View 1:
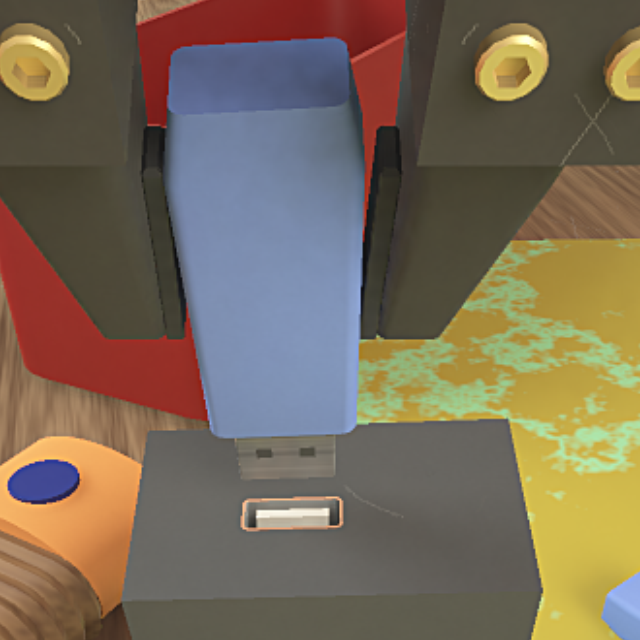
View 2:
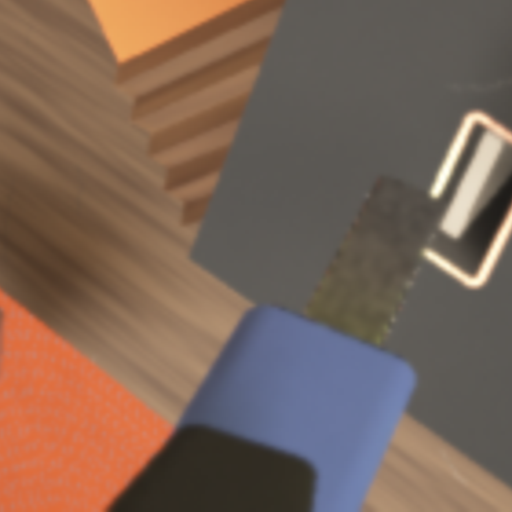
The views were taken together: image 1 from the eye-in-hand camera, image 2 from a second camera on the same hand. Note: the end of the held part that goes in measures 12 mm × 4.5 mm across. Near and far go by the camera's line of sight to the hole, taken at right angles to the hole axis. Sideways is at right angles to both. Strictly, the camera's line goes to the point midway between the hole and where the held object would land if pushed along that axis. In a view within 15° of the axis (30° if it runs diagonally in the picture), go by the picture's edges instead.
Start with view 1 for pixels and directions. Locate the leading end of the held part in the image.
(287, 464)

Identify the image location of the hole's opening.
(292, 513)

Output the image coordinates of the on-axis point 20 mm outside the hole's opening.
(284, 389)

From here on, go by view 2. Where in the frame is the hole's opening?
(475, 201)

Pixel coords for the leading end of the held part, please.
(387, 249)

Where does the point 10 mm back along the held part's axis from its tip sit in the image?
(314, 389)

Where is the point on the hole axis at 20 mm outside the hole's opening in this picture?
(269, 442)

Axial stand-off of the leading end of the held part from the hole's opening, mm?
6 mm

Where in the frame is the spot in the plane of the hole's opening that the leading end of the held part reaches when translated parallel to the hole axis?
(446, 184)

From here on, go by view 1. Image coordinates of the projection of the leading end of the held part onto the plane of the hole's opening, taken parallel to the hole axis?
(290, 501)

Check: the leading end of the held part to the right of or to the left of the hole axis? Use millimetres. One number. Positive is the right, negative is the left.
0

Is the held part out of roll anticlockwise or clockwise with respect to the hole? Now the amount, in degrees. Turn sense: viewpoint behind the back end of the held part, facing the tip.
0 degrees

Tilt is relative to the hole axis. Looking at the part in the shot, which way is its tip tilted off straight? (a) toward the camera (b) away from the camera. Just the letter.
b

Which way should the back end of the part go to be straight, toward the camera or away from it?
Away from the camera, by 13°.

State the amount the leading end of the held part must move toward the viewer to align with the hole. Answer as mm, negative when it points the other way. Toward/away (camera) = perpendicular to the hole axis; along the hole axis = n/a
2

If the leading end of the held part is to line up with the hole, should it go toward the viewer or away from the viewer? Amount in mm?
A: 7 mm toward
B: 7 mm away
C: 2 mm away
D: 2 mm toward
D
